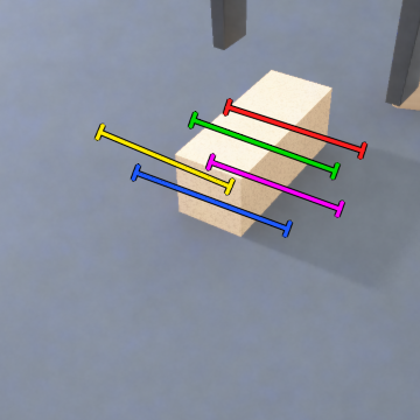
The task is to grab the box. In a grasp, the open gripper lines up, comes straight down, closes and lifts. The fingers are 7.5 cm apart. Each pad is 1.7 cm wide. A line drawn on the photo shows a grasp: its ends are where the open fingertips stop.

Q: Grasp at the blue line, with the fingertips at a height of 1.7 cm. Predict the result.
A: It's held firmly, and lifts cleanly.
